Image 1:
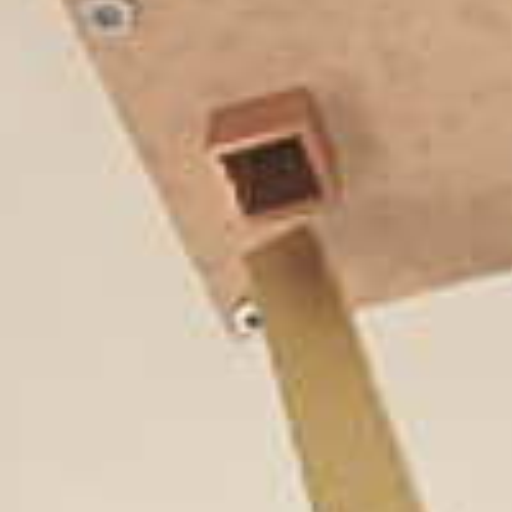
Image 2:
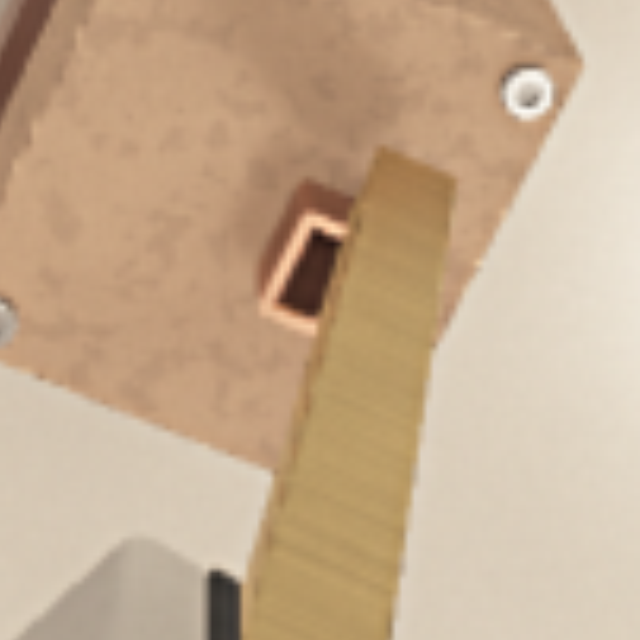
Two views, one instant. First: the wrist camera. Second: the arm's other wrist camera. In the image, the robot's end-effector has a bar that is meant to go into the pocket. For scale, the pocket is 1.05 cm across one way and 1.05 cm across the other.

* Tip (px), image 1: (290, 263)
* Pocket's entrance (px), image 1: (272, 178)
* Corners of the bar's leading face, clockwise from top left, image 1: (239, 254), (309, 220), (338, 272), (270, 306)
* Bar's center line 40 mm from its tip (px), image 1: (359, 478)
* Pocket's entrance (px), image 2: (335, 284)
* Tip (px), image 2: (403, 199)
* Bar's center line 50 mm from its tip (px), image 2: (353, 423)
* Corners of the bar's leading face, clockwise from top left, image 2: (378, 143), (459, 178), (427, 255), (347, 219)
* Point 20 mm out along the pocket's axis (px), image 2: (350, 383)
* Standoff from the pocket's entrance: 1 mm
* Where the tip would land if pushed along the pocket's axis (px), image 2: (402, 194)
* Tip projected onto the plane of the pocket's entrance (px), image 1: (290, 257)
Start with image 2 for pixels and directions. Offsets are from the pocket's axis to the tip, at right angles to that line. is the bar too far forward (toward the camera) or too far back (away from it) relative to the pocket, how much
too far forward, 10 mm
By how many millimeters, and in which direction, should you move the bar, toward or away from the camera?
10 mm away from the camera
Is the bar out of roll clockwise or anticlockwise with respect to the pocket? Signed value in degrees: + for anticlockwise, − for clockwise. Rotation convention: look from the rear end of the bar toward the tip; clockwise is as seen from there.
5
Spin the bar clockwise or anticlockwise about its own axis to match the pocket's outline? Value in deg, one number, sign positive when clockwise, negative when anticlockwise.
5
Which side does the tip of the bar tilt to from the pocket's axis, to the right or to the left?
Right
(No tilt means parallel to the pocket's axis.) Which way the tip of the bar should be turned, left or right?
It should be turned to the left.
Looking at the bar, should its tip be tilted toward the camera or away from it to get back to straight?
toward
